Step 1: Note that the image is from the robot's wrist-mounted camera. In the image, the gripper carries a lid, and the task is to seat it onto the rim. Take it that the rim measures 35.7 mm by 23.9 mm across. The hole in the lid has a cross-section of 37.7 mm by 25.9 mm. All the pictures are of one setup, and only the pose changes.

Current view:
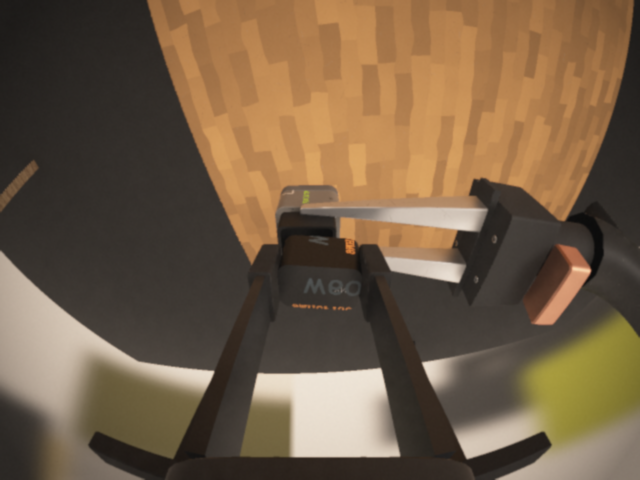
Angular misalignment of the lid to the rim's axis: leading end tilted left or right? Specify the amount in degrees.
Right, 3°
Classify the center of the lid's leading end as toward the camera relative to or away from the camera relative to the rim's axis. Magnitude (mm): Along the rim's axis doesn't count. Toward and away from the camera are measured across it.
Away, 0.1 mm
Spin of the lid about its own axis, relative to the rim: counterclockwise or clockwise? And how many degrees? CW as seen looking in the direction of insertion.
Clockwise, 2°
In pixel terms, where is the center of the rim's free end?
(306, 243)
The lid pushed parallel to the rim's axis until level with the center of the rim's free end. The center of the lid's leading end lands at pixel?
(321, 243)
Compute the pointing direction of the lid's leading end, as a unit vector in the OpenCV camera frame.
[0.05, -0.56, 0.83]
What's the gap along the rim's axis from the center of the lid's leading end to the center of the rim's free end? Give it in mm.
13.6 mm

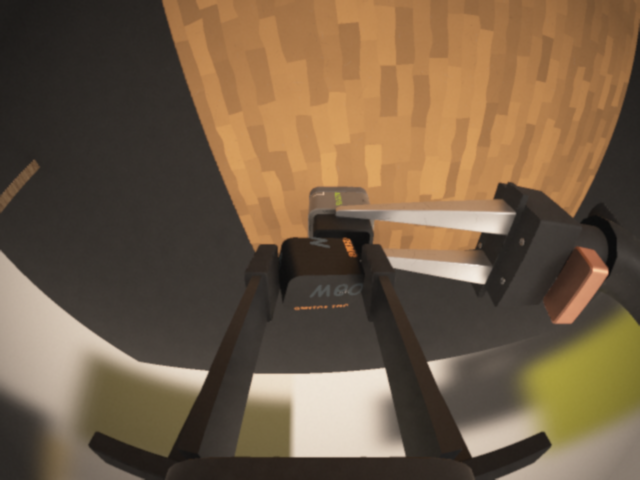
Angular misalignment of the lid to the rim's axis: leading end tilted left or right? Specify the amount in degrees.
Left, 12°
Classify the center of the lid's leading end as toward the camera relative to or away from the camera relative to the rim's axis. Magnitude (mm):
Toward, 1.3 mm
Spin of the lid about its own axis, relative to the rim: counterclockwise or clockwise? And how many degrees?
Clockwise, 13°
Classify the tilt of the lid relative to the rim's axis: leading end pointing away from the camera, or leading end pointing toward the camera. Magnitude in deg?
Toward, 12°
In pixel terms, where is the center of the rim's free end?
(343, 246)
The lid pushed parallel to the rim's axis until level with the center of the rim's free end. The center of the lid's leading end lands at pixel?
(314, 245)
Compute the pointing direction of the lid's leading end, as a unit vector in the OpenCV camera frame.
[-0.22, -0.69, 0.68]
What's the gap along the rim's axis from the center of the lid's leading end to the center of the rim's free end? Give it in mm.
9.8 mm

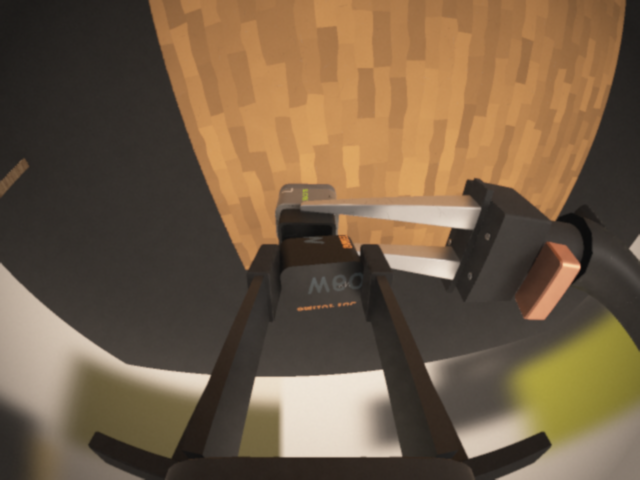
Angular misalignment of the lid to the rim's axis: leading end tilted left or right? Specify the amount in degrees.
Left, 6°
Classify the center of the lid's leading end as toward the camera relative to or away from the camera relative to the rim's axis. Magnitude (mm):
Away, 1.0 mm
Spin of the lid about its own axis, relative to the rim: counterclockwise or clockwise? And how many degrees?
Counterclockwise, 2°
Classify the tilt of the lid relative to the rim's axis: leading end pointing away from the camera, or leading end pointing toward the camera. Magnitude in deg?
Away, 3°
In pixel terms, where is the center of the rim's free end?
(306, 239)
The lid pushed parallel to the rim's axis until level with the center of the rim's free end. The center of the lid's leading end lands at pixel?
(315, 240)
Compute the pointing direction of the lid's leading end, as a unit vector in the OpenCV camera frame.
[-0.14, -0.51, 0.85]
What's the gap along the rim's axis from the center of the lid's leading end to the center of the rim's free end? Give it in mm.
18.1 mm

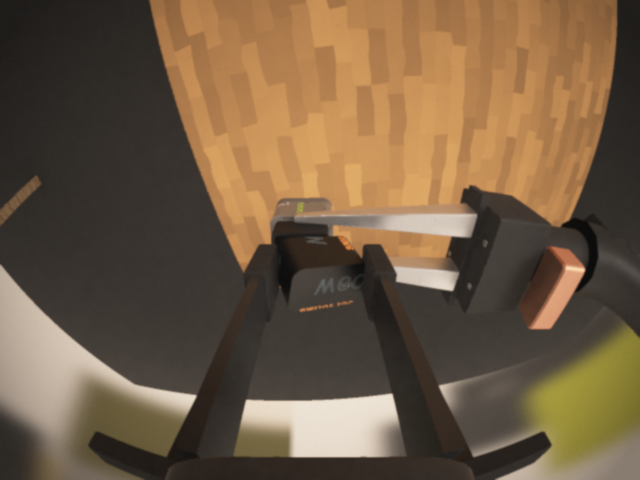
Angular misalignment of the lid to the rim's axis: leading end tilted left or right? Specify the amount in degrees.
Left, 21°
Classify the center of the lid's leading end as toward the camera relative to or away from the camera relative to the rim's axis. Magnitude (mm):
Toward, 5.0 mm
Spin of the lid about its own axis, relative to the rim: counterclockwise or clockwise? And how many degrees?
Clockwise, 10°
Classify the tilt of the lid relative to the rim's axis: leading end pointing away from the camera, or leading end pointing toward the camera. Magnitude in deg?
Toward, 5°
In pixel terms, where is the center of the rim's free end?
(300, 250)
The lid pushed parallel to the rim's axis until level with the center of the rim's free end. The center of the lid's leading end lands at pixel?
(312, 244)
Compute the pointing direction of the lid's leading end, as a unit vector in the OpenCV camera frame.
[-0.35, -0.55, 0.76]
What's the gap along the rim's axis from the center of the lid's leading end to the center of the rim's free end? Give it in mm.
15.5 mm

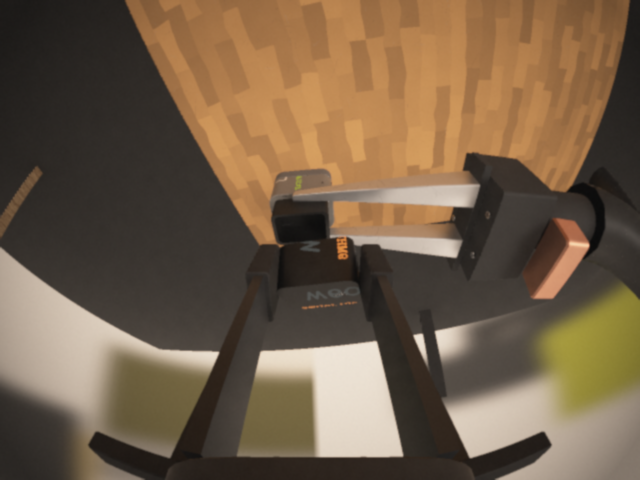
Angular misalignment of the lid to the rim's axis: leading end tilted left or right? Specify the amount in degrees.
Left, 1°
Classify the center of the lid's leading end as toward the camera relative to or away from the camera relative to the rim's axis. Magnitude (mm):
Toward, 0.8 mm
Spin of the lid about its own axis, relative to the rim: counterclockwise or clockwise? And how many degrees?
Counterclockwise, 8°
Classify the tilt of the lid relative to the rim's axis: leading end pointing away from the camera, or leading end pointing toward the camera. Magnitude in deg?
Toward, 15°
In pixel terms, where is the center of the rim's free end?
(301, 229)
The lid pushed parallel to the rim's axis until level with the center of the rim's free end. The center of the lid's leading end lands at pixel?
(319, 228)
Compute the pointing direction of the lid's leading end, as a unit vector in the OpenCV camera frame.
[-0.02, -0.82, 0.58]
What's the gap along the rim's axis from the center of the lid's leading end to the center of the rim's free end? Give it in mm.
23.8 mm
